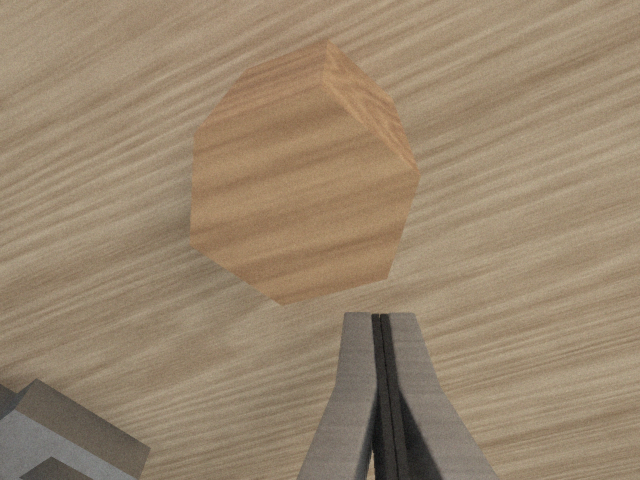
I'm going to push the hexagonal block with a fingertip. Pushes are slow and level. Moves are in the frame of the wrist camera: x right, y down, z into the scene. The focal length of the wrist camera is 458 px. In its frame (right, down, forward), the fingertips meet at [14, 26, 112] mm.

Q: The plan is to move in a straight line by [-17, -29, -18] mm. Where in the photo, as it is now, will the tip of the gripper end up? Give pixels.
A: [304, 223]

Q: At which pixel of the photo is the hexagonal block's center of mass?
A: [306, 160]

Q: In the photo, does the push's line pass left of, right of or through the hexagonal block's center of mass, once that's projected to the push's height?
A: Left of it

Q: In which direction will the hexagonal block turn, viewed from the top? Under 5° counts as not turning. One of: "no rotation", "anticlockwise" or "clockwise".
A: clockwise

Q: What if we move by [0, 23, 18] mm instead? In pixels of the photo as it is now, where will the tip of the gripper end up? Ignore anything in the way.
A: [369, 410]

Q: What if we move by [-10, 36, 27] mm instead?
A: [333, 444]

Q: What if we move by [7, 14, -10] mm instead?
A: [414, 421]
